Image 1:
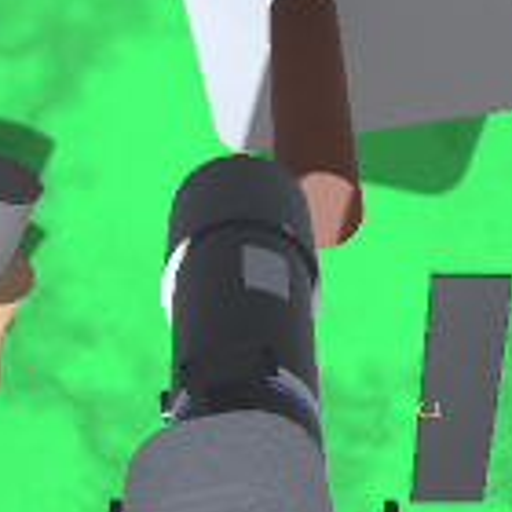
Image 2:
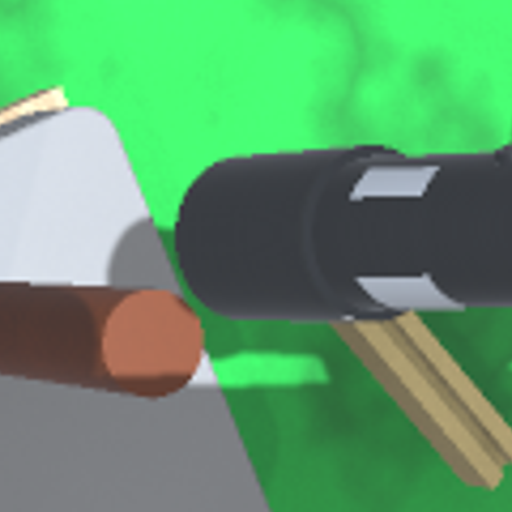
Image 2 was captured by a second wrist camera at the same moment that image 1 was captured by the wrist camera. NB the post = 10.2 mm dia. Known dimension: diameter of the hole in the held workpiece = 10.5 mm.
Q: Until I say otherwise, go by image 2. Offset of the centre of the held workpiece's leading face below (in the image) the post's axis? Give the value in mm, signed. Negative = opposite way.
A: -10.0

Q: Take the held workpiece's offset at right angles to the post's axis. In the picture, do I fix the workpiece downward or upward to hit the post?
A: Fix it downward in the picture.
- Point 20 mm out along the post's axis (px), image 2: (244, 353)
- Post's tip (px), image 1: (318, 212)
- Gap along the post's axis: 11.3 mm
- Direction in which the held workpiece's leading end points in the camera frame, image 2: [-0.48, 0.01, 0.88]

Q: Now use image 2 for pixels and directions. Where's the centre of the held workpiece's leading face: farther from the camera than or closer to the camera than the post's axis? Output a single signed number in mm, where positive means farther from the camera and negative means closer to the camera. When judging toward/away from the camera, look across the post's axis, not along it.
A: 3.2
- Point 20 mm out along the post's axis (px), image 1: (326, 312)
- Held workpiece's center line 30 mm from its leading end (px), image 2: (462, 230)
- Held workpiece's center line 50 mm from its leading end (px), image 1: (246, 465)
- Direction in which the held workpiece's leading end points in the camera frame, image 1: [-0.02, -0.55, 0.84]

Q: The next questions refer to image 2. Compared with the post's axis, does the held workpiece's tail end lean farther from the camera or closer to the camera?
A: Farther

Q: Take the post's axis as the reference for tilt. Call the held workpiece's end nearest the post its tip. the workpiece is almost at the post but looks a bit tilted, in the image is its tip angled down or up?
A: its tip is angled down.
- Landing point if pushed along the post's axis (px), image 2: (190, 238)
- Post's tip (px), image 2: (153, 343)
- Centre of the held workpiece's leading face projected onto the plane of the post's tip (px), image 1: (240, 167)
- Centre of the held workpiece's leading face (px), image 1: (239, 219)
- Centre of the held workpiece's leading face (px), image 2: (241, 238)
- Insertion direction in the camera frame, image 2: [-0.31, -0.01, 0.95]
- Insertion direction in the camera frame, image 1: [0.00, -0.69, 0.72]

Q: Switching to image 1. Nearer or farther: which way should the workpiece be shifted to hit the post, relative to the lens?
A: Farther

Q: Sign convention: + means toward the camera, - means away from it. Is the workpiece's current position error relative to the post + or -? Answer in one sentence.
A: The error is +.
